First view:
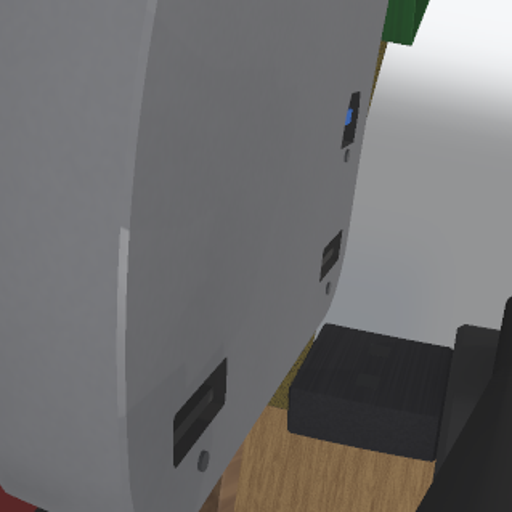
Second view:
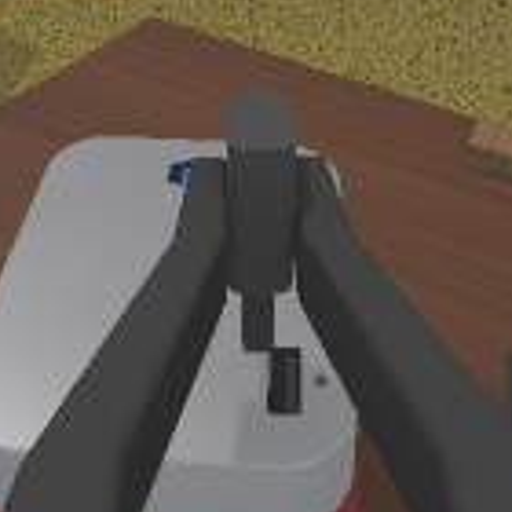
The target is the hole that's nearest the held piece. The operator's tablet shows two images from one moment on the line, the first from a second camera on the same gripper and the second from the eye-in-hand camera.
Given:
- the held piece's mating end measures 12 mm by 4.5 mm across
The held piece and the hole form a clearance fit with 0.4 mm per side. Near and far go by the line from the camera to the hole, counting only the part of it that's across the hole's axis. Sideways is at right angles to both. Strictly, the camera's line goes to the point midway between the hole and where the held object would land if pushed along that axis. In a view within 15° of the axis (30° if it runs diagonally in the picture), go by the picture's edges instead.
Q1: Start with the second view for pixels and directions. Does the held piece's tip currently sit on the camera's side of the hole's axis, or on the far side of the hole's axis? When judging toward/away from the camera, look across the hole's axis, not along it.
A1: far side

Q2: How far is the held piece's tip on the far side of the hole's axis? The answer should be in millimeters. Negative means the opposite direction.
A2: 2.3

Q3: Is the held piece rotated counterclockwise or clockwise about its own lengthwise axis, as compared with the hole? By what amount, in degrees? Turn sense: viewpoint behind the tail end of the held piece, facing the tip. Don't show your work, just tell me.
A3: counterclockwise, 4.8°

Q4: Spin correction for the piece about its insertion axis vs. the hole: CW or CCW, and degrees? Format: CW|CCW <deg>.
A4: CW 4.8

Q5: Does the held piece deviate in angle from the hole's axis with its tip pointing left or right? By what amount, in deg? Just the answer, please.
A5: right, 0.3°

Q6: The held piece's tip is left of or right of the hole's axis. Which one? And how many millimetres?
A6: left, 4.8 mm

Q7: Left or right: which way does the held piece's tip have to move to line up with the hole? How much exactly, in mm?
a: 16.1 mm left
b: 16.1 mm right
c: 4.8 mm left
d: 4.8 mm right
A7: d
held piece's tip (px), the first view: [306, 373]
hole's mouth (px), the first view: [201, 409]
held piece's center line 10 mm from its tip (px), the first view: [421, 397]
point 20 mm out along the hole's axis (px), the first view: [428, 462]
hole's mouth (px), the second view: [285, 379]
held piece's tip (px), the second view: [256, 322]
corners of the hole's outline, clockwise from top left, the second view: [269, 346], [301, 347], [302, 416], [267, 414]
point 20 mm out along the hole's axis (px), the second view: [289, 275]
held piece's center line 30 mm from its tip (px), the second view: [259, 156]
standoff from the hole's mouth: 8.5 mm
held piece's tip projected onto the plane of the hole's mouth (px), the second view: [254, 365]
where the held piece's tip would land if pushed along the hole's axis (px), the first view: [213, 350]
